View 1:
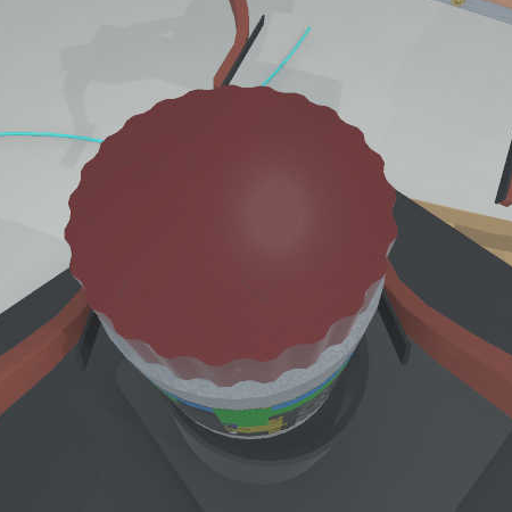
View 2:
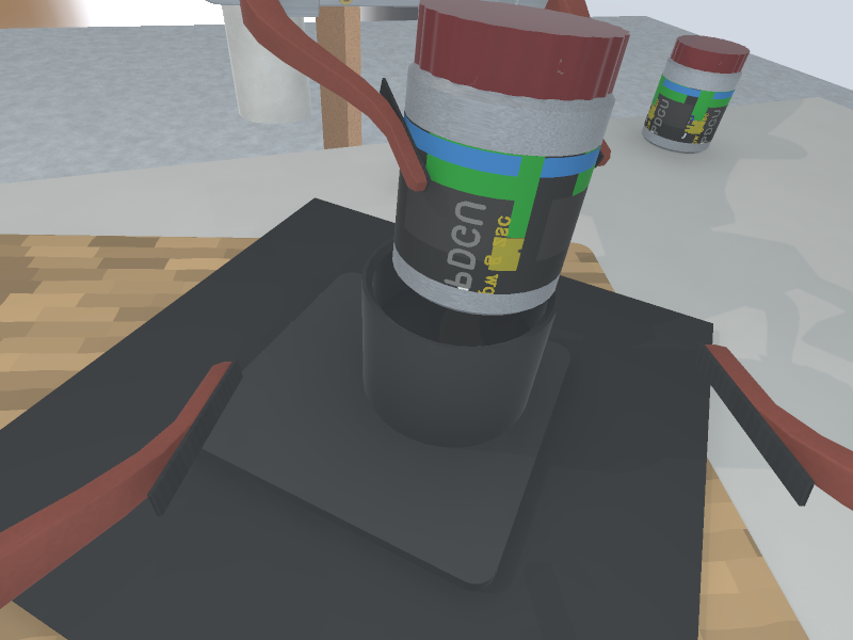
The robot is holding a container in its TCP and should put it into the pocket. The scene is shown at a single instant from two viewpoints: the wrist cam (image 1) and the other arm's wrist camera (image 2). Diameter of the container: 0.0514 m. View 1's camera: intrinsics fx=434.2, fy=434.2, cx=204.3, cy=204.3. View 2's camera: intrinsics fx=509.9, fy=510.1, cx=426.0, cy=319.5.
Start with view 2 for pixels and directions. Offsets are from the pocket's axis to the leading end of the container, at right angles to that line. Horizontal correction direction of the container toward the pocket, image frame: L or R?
L
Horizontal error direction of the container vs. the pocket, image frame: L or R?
R
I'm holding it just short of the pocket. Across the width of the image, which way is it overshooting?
To the right.
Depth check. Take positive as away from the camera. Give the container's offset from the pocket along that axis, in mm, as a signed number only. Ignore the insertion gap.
+2.1
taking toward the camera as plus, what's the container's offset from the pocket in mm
-2.1 mm
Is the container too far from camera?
Yes
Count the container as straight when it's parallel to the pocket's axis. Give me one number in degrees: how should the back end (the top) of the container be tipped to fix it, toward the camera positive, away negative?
+5.0°
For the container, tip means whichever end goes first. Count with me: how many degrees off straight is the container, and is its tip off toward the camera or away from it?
5.0 degrees, toward the camera.
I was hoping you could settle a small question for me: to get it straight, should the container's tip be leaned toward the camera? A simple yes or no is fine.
No
